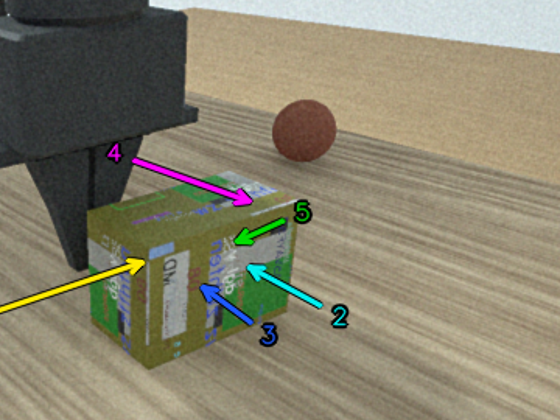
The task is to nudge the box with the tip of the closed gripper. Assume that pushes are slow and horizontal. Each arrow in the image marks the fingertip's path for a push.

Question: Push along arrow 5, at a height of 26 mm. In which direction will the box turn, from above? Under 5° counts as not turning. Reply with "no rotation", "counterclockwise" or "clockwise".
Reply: no rotation
